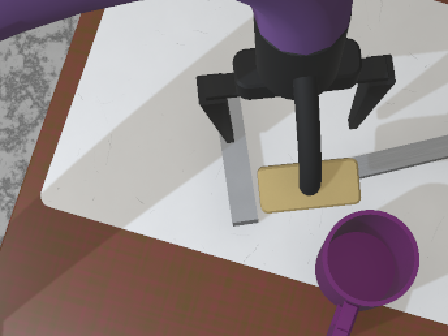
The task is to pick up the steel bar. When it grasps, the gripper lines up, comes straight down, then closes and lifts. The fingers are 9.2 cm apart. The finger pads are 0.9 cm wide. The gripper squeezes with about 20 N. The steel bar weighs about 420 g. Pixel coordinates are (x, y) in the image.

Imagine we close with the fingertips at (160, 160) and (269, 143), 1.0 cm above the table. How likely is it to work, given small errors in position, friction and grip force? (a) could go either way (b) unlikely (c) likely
c
